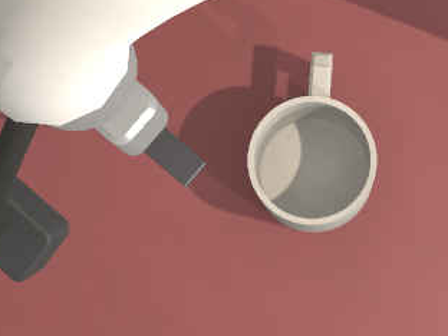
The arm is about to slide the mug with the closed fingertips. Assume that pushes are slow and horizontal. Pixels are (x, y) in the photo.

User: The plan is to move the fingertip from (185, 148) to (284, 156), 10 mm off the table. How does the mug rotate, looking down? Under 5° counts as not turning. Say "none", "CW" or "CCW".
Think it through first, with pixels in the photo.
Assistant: In the photo, it goes mostly right.
The center of mass is at (314, 157).
The push's line passes through the center of mass.
Pushing right, through the center of mass, slides it with almost no turn.
Answer: none
